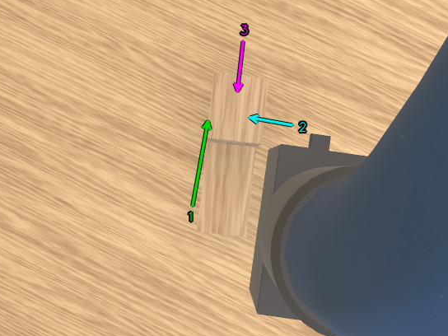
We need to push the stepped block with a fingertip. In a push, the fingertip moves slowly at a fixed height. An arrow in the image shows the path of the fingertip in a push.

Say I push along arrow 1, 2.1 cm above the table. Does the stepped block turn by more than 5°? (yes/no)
yes

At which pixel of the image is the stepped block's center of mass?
(233, 132)

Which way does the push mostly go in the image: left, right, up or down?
up
